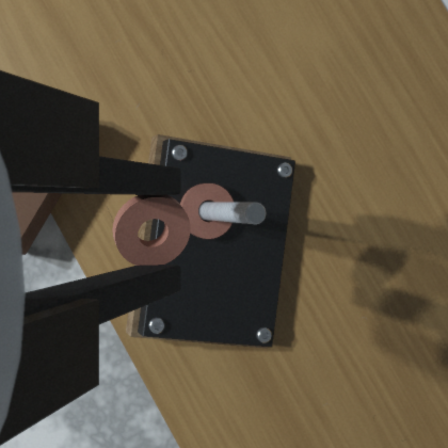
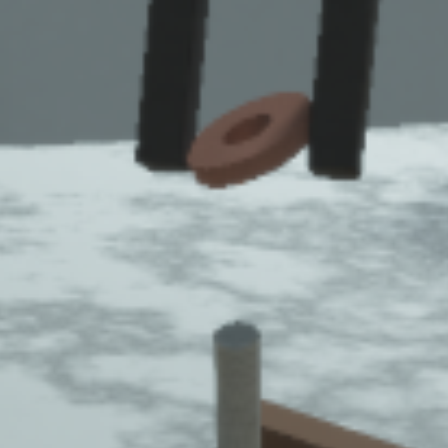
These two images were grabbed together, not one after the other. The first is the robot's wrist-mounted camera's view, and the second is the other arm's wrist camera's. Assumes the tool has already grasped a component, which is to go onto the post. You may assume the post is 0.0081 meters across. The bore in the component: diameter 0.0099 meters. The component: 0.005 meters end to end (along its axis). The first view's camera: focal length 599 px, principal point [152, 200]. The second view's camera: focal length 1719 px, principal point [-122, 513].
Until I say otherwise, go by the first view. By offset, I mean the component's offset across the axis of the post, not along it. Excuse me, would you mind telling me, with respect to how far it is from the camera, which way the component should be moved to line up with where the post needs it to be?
Farther from the camera
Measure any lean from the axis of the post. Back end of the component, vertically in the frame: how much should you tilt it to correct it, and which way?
22°, up
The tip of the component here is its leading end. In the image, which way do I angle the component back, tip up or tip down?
Tip down
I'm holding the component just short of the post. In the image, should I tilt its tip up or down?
Down
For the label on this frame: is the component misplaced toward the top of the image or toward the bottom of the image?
Bottom
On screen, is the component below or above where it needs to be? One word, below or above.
below
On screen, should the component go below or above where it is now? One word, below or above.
above
